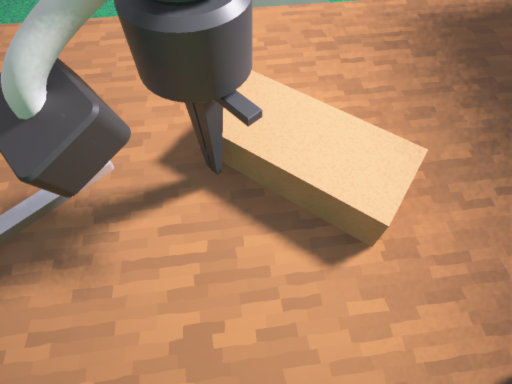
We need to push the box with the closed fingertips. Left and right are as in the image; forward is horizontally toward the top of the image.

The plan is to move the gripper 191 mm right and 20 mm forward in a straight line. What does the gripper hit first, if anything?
The box
